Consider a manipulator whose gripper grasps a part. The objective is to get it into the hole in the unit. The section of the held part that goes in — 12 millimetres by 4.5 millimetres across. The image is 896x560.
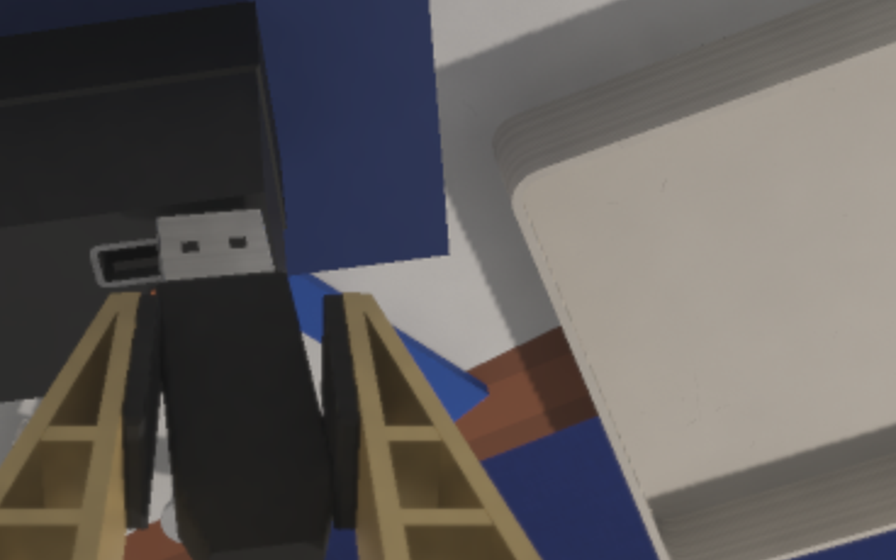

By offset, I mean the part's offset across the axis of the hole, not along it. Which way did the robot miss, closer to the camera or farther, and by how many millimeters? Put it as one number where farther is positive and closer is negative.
-6.6 mm
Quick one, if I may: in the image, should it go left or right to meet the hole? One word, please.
left
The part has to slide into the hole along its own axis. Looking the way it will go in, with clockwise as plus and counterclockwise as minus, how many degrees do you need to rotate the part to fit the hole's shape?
-9°
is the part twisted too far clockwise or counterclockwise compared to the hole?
clockwise
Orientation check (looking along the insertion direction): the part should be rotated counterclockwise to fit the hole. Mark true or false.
True
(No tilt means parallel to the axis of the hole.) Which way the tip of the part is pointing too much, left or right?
It points too much to the left.
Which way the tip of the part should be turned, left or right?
It should be turned to the right.
